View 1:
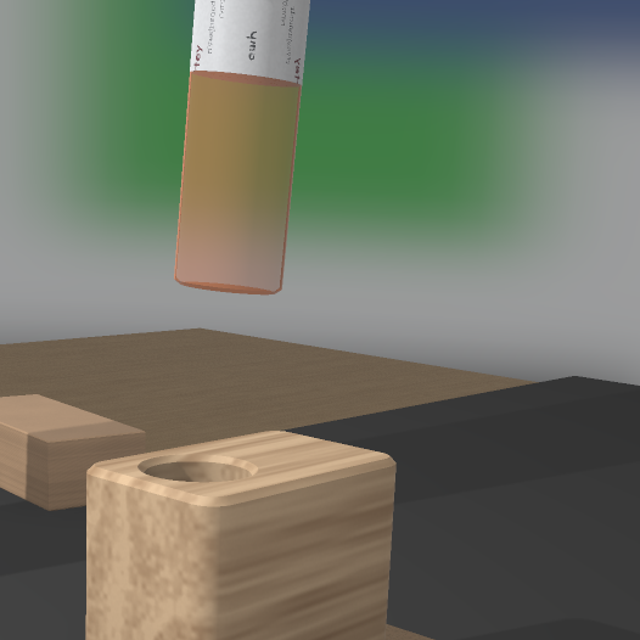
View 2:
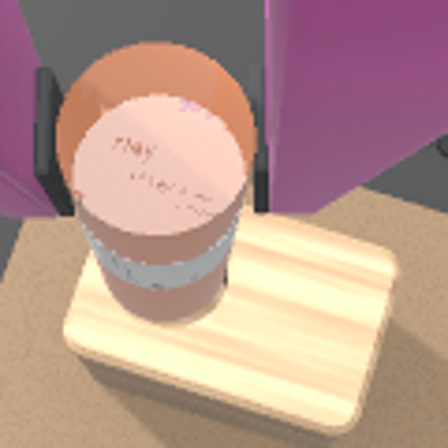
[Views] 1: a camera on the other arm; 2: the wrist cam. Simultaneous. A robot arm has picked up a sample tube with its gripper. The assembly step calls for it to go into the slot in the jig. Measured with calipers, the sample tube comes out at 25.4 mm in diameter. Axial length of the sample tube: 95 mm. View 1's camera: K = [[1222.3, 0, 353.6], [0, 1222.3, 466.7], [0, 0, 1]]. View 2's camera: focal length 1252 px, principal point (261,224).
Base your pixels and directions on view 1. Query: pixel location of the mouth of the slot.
(198,467)
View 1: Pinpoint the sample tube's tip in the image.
(227,288)
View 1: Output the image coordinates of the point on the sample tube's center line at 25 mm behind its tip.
(237,179)
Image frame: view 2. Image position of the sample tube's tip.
(164,259)
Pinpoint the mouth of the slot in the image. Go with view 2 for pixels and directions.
(173,271)
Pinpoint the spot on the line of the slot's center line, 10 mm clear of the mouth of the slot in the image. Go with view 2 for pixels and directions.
(171,262)
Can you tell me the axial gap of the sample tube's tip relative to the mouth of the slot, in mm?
44.3
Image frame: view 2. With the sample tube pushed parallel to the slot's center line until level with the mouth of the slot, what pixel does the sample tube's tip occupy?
(171,299)
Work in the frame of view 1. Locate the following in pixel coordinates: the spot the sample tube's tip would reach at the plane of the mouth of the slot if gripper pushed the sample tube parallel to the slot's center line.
(222,471)
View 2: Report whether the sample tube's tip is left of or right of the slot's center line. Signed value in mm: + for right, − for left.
-0.3
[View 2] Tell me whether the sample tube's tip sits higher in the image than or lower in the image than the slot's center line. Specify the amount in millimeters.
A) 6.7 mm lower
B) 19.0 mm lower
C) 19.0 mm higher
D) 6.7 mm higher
A
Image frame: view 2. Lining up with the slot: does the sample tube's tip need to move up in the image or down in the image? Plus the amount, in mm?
6.7 mm up
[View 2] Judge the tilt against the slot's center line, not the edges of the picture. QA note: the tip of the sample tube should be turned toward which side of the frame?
Right
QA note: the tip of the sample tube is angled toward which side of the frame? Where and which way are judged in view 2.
Left
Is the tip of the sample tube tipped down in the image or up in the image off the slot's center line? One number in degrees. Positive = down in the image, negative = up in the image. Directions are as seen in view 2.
-2.8
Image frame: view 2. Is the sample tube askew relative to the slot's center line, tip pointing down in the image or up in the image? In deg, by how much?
2.8° up
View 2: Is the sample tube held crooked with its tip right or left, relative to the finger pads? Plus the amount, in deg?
3.9° left
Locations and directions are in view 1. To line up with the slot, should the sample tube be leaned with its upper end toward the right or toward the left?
Its upper end should be leaned toward the left.
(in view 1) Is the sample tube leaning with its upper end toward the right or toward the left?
Its upper end is leaning toward the right.
